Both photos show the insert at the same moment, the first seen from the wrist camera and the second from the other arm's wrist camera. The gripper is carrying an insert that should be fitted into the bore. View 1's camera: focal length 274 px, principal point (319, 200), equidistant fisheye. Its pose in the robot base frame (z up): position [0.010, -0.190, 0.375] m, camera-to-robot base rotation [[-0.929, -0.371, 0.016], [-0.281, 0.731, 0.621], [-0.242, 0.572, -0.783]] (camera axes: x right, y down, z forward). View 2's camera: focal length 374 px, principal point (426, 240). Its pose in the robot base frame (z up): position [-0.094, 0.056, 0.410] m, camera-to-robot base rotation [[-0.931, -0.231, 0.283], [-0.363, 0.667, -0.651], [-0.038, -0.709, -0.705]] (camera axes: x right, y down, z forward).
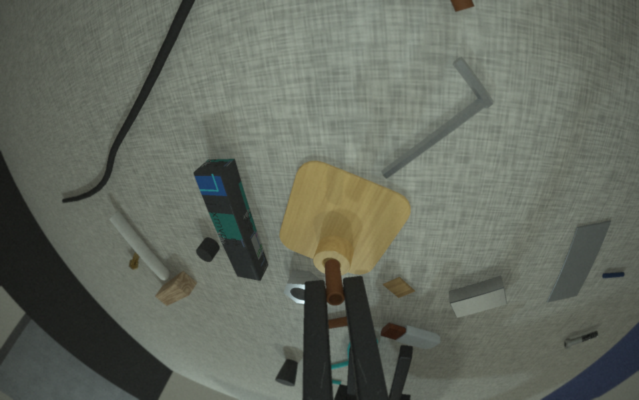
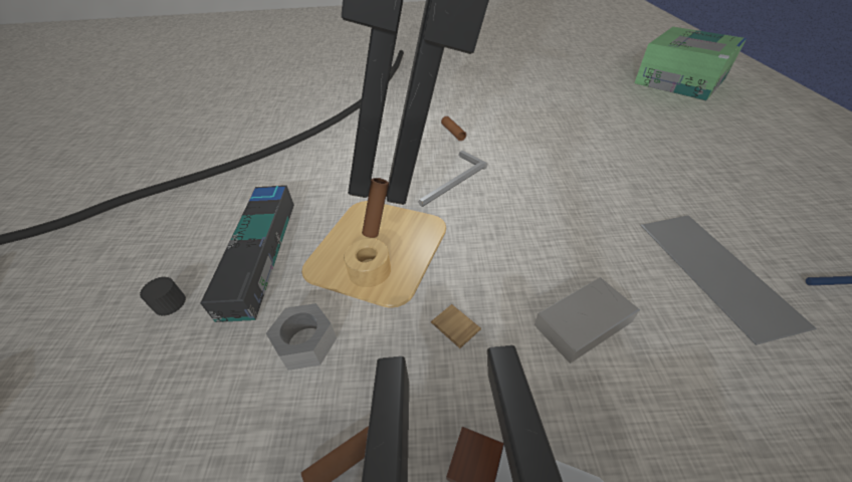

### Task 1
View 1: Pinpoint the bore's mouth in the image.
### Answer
(331, 264)
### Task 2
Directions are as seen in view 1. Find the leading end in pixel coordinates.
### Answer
(332, 265)
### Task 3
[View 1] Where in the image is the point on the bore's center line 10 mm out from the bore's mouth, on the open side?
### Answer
(327, 276)
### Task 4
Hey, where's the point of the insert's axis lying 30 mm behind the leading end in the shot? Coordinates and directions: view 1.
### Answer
(335, 298)
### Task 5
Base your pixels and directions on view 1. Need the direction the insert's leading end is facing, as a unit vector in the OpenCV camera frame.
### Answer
[-0.01, -0.34, 0.94]
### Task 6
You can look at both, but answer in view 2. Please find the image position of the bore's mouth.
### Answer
(366, 253)
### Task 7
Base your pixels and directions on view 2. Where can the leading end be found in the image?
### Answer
(370, 233)
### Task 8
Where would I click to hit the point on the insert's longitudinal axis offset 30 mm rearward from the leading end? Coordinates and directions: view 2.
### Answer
(379, 182)
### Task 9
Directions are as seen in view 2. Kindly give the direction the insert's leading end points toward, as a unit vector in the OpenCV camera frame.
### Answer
[-0.23, 0.85, 0.47]
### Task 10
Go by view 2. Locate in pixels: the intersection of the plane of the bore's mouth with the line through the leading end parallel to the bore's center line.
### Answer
(372, 243)
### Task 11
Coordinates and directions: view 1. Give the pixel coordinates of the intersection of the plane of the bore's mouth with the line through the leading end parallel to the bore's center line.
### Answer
(334, 256)
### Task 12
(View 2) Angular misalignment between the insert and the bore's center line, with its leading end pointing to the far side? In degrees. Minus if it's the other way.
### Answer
-12
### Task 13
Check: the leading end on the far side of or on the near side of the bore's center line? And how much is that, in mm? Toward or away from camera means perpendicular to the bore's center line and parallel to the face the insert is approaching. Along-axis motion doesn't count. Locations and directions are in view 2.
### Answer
far side, 6.9 mm
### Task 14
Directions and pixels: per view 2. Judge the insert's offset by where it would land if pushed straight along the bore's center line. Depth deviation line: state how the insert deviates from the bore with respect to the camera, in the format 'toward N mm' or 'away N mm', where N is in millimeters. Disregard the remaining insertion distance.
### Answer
away 6.9 mm
